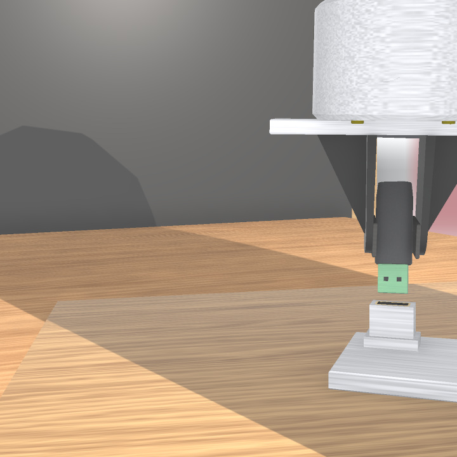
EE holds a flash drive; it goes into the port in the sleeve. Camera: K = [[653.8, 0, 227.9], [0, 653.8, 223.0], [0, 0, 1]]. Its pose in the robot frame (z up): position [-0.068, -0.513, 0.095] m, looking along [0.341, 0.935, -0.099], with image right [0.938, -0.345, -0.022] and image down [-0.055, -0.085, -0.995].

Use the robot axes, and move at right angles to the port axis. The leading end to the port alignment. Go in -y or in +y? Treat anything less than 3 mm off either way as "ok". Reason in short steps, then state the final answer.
Move right ≈ 0.0 mm, along [0.83, -0.56, 0.00]
Move away from the camera ≈ -0.1 mm, along [0.56, 0.83, 0.00]
y: 0.0 × -0.56 + -0.1 × 0.83 = -0.1 mm
So: ok

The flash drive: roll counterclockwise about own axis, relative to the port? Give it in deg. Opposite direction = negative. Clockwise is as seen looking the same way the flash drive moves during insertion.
1

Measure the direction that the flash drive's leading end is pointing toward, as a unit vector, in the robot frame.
[-0.16, -0.20, -0.97]

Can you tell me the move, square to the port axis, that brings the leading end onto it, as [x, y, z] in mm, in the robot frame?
[-0.1, -0.1, 0.0]

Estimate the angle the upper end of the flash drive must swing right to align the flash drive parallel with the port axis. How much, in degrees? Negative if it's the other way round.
-1

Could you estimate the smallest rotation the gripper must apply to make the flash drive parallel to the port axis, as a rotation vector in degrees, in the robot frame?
[12, -9, 0]

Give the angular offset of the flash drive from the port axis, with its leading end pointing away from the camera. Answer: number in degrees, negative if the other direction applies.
-15

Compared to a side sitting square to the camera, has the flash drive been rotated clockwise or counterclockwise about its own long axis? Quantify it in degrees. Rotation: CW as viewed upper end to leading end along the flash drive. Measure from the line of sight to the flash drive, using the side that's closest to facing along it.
Clockwise, 6°

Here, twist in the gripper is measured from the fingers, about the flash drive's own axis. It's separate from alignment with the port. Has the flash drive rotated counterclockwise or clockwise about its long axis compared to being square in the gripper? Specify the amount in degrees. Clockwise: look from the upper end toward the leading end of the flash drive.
Clockwise, 11°
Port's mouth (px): [392, 303]
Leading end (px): [392, 293]
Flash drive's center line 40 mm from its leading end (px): [394, 198]
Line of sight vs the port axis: 77°
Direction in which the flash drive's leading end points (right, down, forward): [-0.05, 0.99, -0.14]
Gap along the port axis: 4.4 mm
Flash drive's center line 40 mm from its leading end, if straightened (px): [393, 196]
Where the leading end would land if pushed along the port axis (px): [392, 303]
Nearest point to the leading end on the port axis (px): [392, 293]
